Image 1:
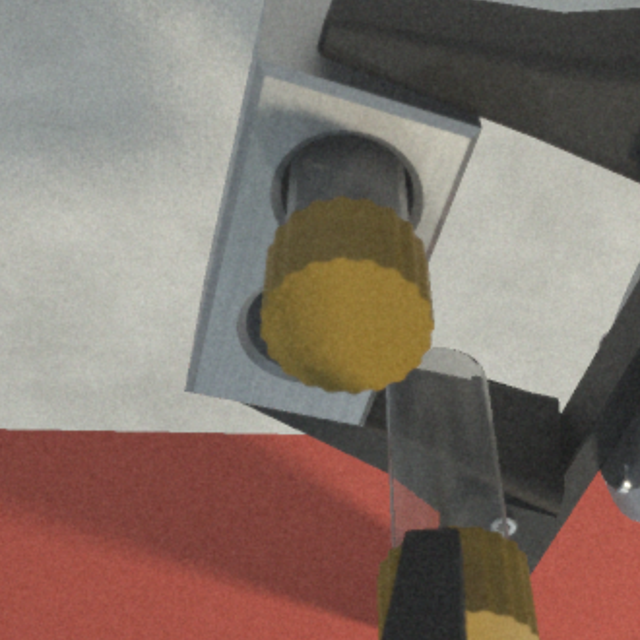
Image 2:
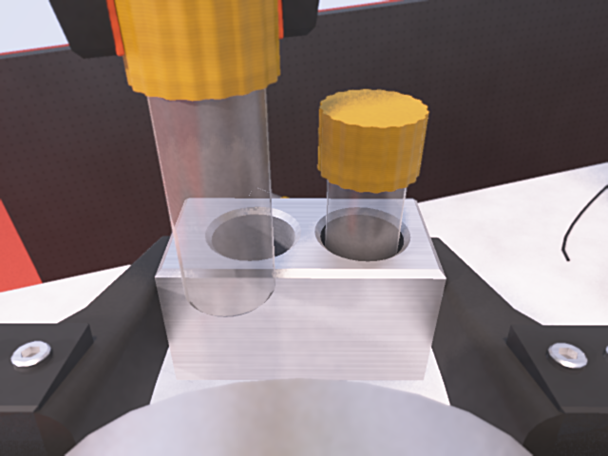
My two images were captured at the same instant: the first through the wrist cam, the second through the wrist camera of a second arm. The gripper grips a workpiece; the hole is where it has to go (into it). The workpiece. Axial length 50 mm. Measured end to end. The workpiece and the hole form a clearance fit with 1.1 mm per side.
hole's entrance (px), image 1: [306, 332]
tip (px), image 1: [436, 382]
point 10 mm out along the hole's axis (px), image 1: [304, 375]
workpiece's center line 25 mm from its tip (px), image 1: [446, 501]
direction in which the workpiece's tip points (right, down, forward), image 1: [-0.09, -0.72, 0.69]
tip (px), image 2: [230, 288]
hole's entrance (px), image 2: [253, 231]
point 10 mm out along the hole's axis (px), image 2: [251, 191]
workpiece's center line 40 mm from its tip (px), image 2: [203, 57]
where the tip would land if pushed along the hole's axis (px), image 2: [231, 298]
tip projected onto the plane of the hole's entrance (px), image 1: [435, 371]
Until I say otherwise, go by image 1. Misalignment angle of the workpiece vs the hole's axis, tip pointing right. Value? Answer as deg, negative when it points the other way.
0
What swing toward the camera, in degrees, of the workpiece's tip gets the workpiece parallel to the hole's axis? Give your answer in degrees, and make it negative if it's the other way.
-1
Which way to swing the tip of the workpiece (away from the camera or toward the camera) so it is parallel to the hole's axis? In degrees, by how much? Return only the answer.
away, 1°
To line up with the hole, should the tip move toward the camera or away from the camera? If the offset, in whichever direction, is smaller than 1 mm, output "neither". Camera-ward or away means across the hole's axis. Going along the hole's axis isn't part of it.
toward
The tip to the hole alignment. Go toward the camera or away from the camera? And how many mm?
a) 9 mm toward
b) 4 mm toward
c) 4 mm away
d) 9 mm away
a
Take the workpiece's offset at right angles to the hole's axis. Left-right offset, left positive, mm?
-20 mm
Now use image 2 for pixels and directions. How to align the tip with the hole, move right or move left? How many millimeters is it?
right, 5 mm
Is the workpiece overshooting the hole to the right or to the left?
left
